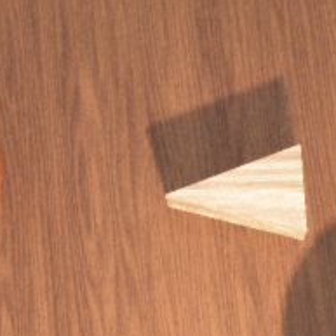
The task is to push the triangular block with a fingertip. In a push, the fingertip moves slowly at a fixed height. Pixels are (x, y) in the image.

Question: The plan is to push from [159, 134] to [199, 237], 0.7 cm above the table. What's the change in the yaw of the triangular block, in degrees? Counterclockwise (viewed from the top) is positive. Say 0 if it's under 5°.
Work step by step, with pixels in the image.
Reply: In the image, it goes mostly down.
The center of mass is at [256, 195].
The push's line passes left of the center of mass.
Pushing down, left of the center of mass, turns it counterclockwise.
Answer: 33
